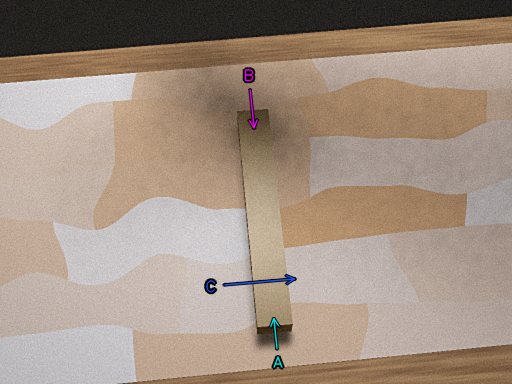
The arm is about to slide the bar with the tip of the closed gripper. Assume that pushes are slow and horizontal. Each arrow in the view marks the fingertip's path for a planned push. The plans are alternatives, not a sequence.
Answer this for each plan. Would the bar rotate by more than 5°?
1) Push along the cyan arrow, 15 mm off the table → No.
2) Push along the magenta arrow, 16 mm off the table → No.
